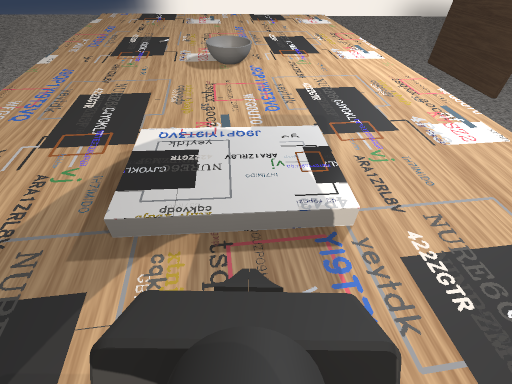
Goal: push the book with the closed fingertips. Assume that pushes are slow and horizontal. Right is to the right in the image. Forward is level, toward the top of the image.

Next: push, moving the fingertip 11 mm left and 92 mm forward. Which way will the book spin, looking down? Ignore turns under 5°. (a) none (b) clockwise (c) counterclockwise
a

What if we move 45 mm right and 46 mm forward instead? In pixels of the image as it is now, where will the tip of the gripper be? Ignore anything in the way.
(310, 222)
